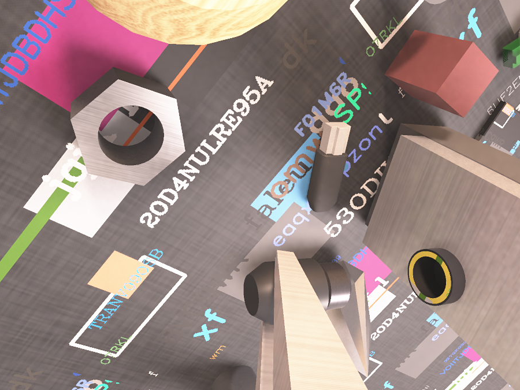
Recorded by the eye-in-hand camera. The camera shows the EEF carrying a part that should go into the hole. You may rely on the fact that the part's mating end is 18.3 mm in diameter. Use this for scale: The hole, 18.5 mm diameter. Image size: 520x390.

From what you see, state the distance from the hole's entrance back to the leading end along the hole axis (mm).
45

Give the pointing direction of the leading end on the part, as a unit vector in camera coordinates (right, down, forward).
[0.93, 0.00, 0.38]

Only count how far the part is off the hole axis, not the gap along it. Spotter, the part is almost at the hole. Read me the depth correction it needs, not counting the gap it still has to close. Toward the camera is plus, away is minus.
+3 mm

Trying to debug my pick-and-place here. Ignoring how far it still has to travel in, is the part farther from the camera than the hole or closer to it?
Farther

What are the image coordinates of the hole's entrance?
(428, 277)

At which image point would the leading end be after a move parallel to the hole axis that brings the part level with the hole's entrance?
(423, 273)

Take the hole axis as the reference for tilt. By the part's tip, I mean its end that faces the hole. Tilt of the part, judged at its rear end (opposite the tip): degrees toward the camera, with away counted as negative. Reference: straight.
-1.7°

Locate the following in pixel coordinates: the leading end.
(342, 284)

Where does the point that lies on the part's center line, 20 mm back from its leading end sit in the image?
(299, 289)
